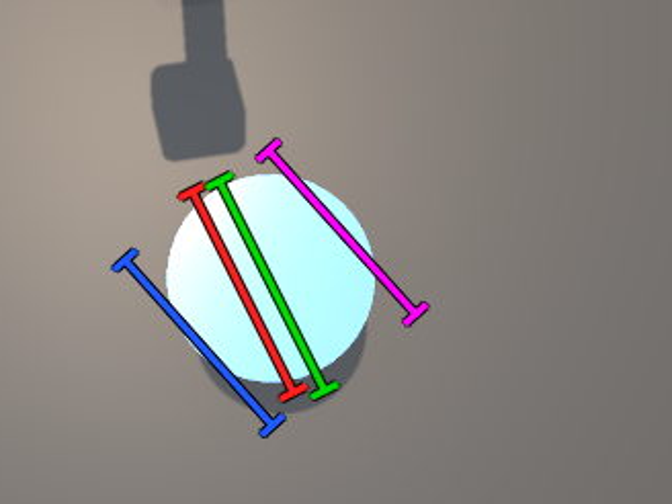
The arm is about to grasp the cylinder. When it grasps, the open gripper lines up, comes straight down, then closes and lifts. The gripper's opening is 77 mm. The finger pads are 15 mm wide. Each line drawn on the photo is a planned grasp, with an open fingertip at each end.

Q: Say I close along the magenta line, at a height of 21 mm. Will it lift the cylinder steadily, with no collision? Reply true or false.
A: false
